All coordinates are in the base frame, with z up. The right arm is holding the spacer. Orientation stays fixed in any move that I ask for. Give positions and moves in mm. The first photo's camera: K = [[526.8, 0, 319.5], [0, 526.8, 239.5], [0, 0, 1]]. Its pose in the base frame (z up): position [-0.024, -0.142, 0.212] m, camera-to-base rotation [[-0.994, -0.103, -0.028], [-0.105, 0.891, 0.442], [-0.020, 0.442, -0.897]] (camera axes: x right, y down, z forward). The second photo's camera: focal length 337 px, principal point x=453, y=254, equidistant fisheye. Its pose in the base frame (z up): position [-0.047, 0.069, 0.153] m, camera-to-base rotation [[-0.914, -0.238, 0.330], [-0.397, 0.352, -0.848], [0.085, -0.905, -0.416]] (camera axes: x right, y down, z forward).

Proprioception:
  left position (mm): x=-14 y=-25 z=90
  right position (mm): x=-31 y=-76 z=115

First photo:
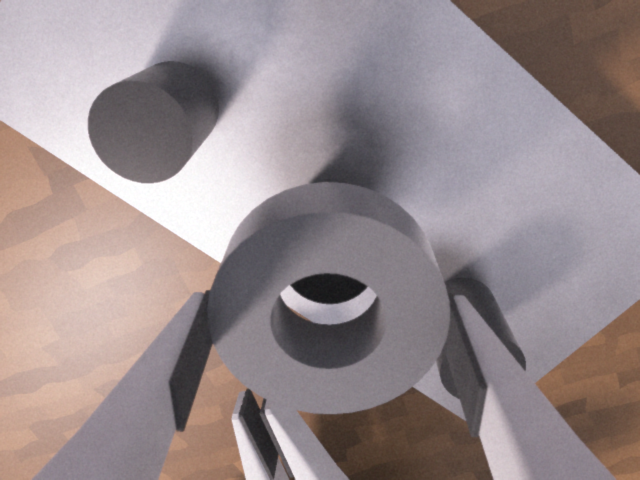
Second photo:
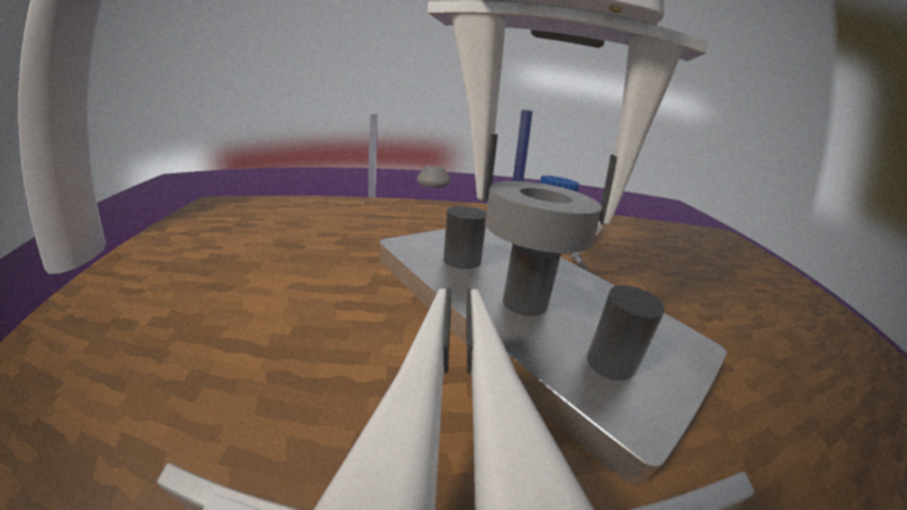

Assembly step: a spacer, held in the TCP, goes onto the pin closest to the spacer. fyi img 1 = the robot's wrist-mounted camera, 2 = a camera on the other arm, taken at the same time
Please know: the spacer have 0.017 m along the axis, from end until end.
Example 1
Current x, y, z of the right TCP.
x=-31 y=-76 z=115
